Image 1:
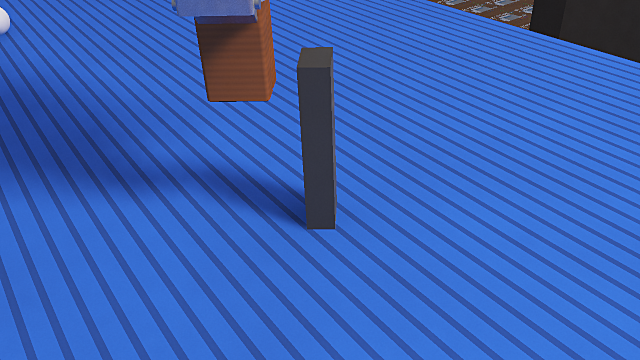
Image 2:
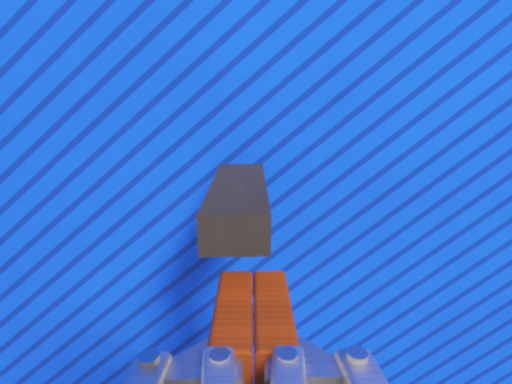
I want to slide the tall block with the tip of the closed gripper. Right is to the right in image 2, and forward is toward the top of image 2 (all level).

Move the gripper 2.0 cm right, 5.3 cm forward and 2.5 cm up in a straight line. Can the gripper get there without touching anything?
No
